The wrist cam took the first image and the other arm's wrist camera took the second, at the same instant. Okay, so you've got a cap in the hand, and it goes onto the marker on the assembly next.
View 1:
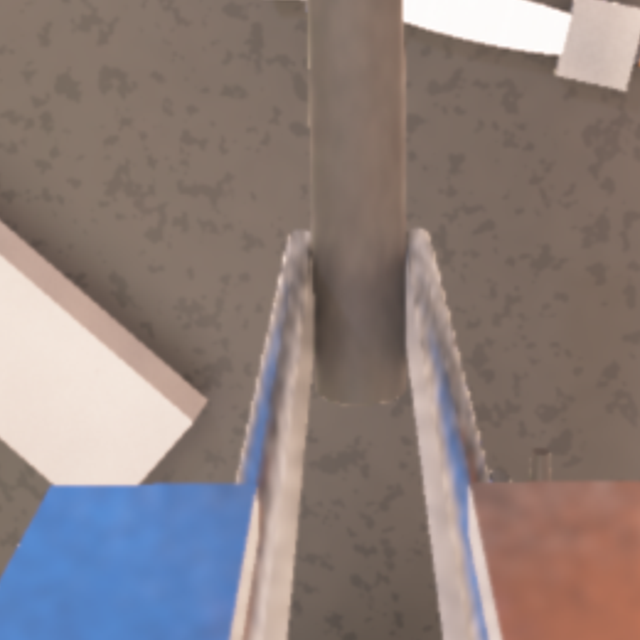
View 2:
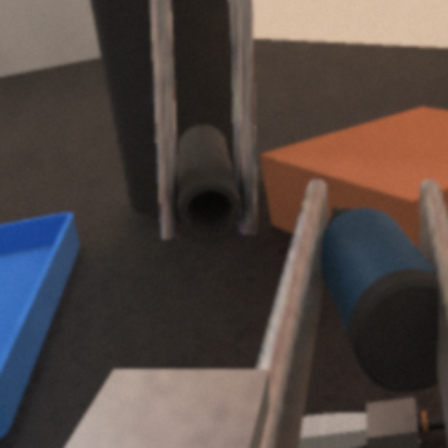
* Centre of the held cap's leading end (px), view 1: (360, 388)
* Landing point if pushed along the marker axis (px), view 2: (211, 226)
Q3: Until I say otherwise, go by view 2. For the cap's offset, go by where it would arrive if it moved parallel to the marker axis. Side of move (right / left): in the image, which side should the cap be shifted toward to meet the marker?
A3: Right
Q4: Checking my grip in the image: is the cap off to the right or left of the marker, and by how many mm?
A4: Left, 22 mm
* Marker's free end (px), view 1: (540, 451)
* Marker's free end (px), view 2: (336, 212)
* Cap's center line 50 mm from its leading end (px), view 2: (203, 152)
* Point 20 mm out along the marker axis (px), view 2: (319, 183)
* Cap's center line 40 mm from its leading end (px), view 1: (356, 82)
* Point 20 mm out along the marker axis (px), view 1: (542, 303)
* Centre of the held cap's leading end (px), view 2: (210, 212)
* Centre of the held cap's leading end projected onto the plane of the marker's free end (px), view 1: (361, 448)
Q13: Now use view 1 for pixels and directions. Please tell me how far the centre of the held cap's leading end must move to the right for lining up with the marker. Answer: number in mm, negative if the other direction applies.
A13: 23
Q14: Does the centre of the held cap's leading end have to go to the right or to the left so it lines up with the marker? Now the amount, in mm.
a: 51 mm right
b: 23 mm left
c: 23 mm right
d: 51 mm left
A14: c
